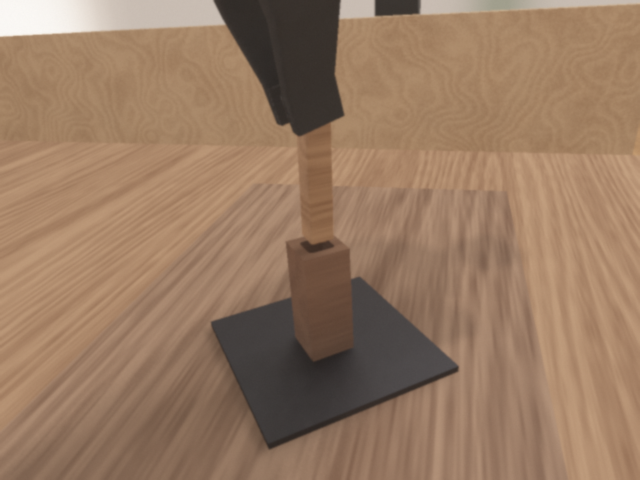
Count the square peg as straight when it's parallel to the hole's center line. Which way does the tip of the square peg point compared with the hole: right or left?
Left
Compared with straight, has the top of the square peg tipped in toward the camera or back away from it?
It has tipped 4 degrees in toward the camera.
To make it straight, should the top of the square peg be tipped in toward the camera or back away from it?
It should be tipped 4 degrees back away from the camera.
